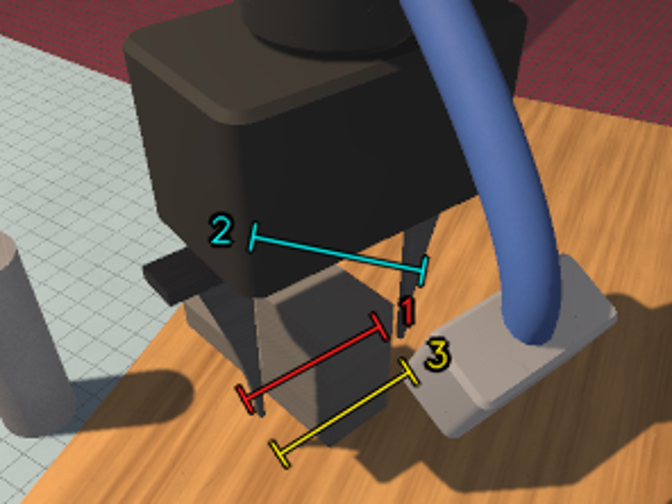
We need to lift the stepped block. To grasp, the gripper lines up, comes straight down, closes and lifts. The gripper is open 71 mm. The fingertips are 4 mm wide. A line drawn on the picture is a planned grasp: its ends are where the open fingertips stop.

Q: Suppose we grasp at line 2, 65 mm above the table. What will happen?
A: The fingers miss it, and close on air.
